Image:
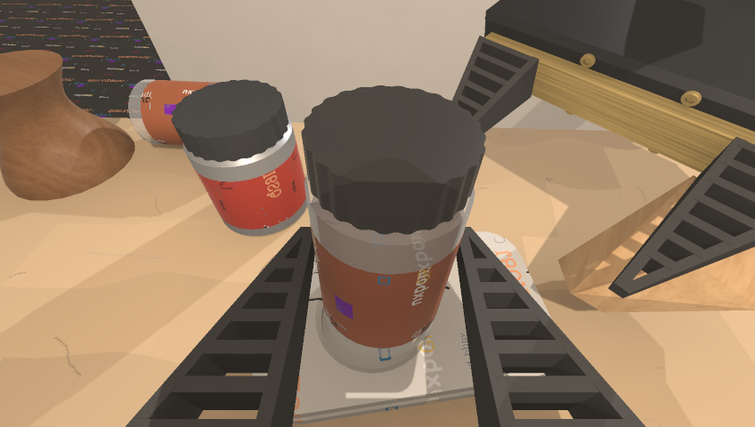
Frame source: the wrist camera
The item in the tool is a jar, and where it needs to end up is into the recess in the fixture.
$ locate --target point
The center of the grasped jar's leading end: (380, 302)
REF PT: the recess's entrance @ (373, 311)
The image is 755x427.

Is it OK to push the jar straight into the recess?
Not yet. Swing the jar's top 3° left and 2° closer to the camera, pivoting on its leading end. Move the jar 2 mm left and 3 mm farther from the camera. Then slide it straight in.
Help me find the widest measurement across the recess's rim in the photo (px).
107 px
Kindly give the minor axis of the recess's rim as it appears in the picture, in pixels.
101 px
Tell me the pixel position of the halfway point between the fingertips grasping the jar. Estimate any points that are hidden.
(385, 231)
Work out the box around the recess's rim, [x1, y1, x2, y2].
[320, 265, 426, 367]
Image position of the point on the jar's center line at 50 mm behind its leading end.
(388, 206)
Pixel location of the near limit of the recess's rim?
(375, 366)
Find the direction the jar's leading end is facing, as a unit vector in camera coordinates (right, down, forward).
[-0.05, 0.70, 0.71]
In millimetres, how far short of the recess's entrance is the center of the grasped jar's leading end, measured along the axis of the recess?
12 mm
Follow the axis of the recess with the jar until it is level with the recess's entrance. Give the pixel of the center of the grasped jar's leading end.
(380, 317)
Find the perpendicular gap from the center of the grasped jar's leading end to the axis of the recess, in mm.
4 mm
